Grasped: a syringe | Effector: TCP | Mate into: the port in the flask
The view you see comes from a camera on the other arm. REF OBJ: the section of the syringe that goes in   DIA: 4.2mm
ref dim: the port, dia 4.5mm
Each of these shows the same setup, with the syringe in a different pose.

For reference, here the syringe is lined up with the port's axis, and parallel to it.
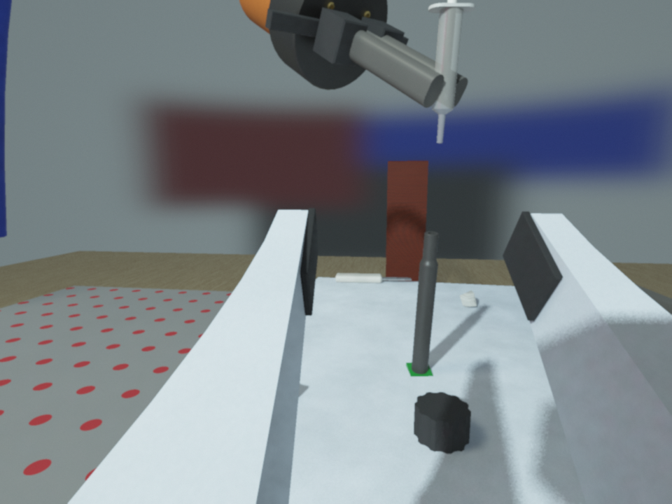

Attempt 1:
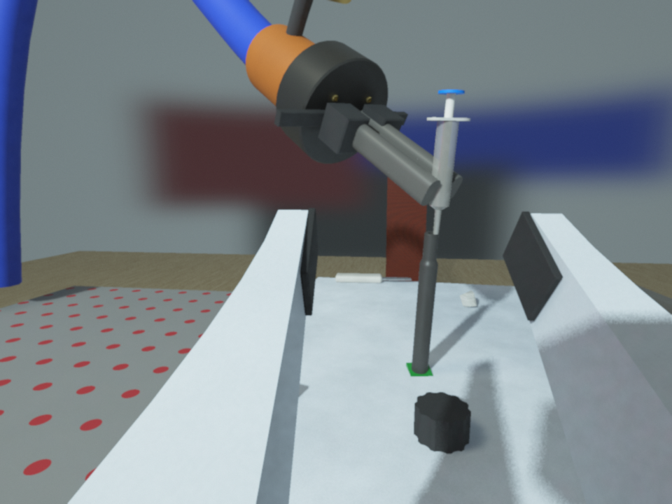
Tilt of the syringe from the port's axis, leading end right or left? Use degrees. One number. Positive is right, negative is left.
-1
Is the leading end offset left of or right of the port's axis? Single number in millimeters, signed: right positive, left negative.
3

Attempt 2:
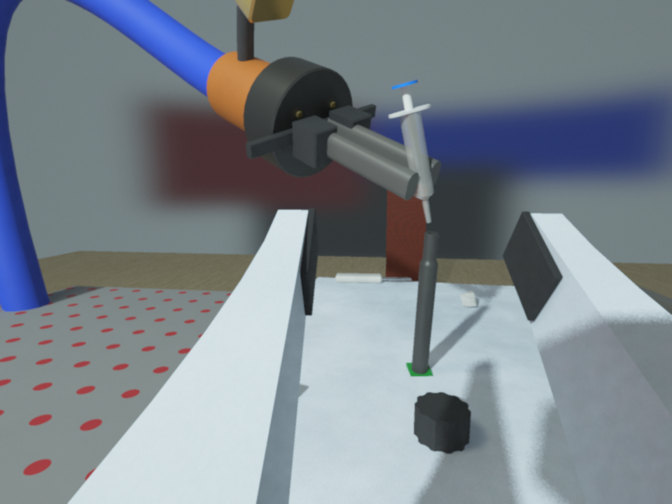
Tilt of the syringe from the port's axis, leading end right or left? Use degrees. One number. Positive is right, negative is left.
14
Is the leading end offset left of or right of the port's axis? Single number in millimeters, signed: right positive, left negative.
-2

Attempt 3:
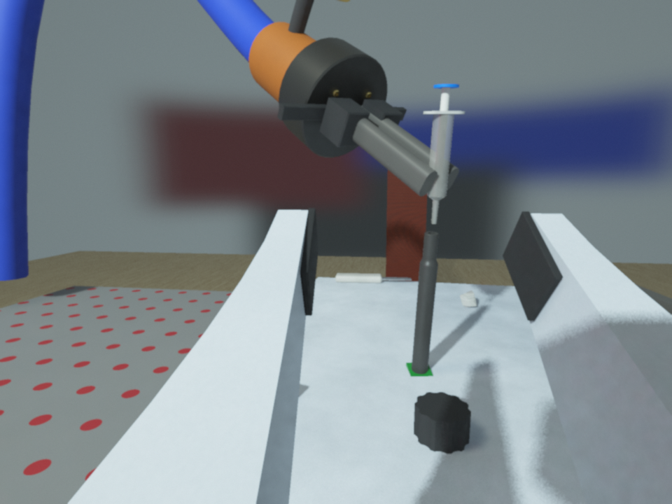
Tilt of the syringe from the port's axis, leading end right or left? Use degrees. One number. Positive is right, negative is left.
0
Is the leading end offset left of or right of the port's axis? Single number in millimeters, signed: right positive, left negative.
1

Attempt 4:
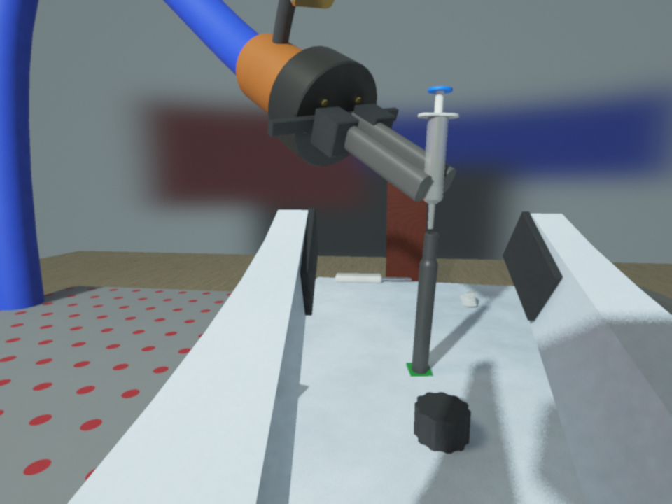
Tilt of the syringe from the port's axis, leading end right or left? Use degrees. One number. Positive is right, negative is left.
1
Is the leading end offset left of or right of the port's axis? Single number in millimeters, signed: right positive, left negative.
-1

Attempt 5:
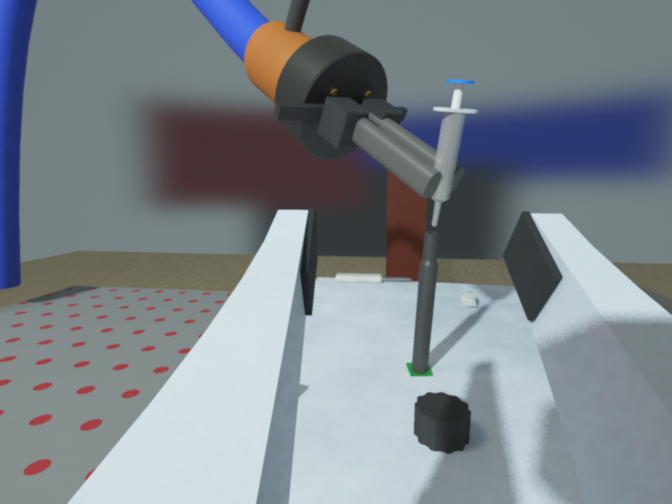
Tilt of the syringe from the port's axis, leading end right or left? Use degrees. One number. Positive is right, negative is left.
-5
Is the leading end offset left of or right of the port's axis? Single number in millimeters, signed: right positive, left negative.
1

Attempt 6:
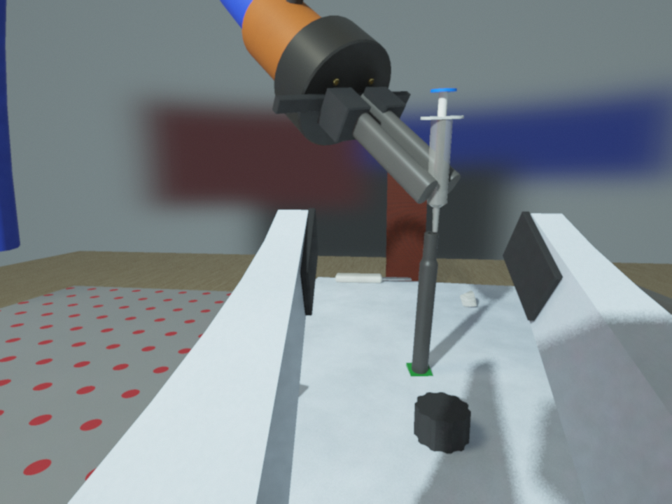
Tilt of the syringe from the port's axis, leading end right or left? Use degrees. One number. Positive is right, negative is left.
2
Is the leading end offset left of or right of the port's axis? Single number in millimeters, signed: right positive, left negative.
2

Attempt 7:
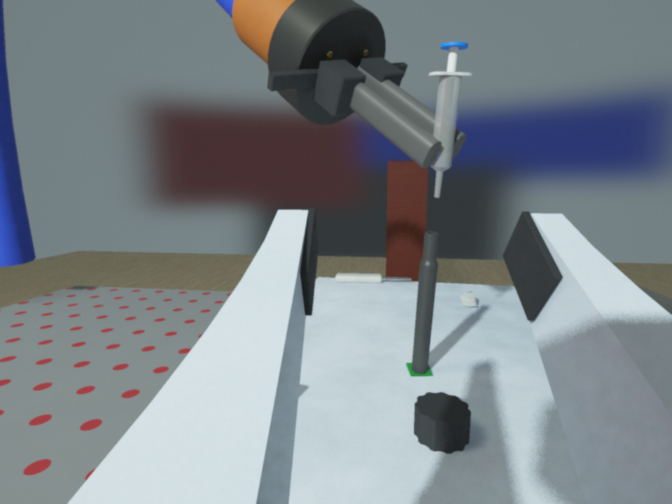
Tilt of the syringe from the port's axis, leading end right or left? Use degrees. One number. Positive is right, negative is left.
-1
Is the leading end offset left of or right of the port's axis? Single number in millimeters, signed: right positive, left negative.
1
